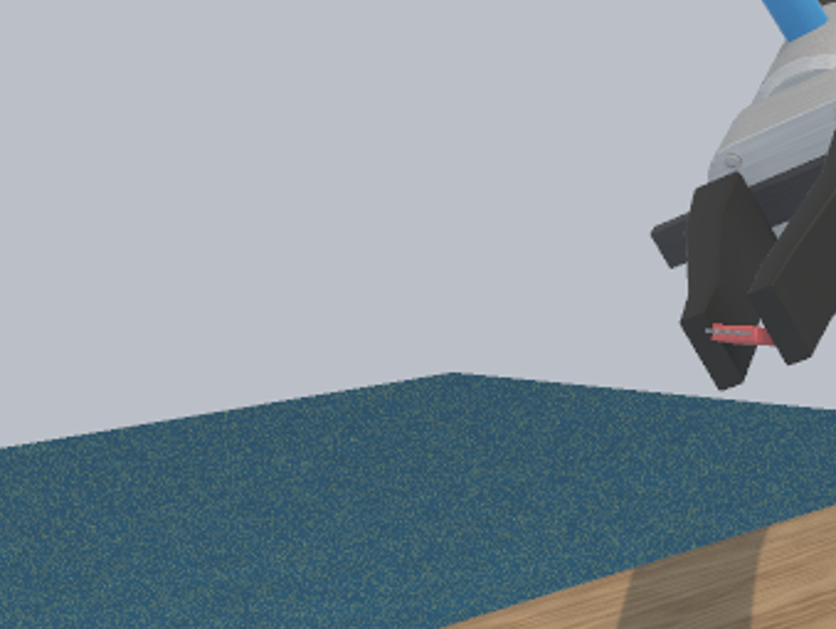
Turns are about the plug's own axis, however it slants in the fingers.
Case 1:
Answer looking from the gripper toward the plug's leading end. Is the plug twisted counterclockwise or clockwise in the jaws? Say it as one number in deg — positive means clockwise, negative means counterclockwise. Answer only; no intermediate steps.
-22
